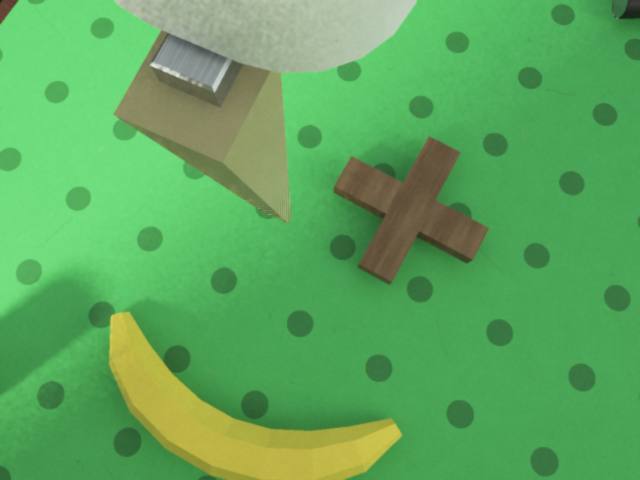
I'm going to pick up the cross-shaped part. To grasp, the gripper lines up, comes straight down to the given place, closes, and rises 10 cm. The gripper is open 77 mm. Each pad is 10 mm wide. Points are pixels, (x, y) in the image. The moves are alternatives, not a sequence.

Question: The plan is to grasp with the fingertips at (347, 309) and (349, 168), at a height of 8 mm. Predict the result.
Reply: A finger hits the cross-shaped part on the way in.

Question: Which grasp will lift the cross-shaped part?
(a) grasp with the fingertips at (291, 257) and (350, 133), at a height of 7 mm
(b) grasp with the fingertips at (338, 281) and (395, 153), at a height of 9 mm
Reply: (b)

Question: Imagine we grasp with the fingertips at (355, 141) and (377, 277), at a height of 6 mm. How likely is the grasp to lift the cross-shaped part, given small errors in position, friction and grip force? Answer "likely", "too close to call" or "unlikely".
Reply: too close to call
